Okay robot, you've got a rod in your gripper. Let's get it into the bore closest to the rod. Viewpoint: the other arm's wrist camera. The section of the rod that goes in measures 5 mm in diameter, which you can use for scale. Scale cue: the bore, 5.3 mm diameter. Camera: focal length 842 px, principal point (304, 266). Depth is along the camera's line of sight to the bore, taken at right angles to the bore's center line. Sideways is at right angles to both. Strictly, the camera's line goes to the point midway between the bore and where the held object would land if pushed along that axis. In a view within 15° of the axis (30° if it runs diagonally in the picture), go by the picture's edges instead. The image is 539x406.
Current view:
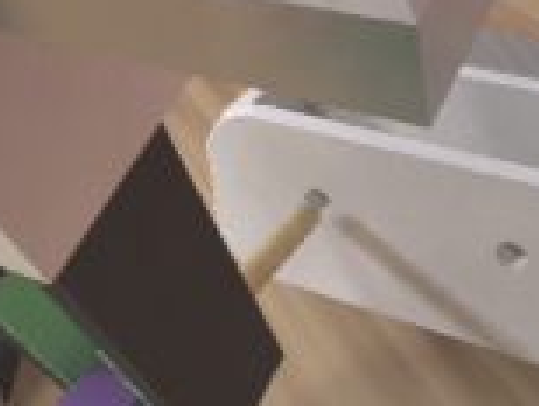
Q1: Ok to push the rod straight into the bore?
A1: Yes. It's lined up and straight, so slide it straight in.

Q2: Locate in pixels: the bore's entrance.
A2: (317, 201)

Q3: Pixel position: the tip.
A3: (308, 213)

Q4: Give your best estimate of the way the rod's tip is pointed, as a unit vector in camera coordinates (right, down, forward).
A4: [0.48, -0.58, 0.66]

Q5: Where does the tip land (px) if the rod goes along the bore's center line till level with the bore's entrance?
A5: (318, 201)

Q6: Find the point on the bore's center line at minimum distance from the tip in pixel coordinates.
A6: (307, 213)

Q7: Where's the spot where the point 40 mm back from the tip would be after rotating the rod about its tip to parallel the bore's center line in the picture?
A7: (175, 363)

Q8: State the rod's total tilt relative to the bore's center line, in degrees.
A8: 0°

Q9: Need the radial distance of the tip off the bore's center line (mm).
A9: 0 mm
